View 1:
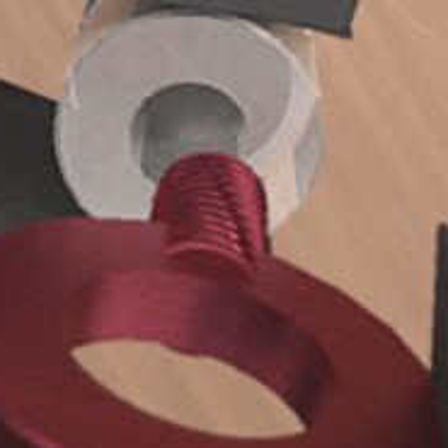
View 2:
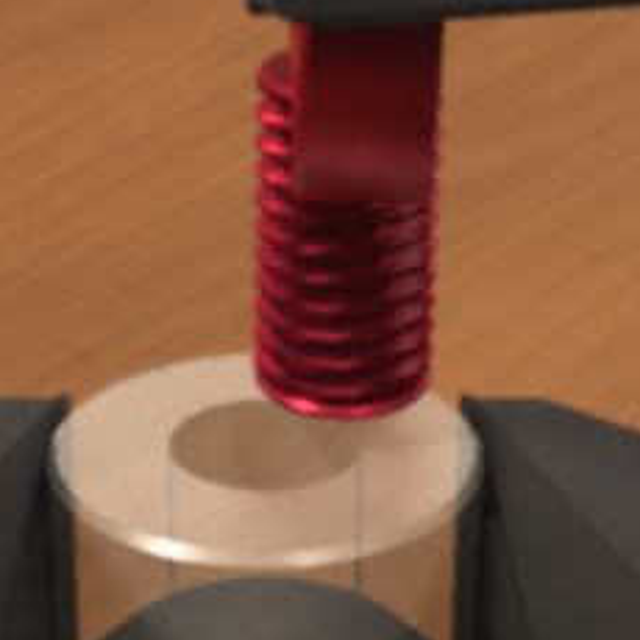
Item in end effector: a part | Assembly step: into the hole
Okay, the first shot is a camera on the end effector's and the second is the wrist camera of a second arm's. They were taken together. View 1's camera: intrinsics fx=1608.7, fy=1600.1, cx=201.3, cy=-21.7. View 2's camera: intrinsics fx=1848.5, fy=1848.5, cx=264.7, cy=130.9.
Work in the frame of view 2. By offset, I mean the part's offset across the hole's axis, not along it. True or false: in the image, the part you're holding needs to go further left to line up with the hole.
True

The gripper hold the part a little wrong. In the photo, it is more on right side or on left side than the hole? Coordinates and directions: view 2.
Right side

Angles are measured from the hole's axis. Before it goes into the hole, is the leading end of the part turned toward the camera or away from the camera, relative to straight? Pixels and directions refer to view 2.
away

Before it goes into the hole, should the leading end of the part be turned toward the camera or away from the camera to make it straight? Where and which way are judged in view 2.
toward

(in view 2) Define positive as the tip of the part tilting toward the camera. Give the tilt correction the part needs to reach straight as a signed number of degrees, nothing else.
2

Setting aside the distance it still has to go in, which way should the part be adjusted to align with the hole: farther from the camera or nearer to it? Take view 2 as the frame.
Nearer

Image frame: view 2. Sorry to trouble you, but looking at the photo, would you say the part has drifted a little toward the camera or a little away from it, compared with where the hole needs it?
away

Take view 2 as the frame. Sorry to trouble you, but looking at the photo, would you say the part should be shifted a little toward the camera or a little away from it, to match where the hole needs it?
toward
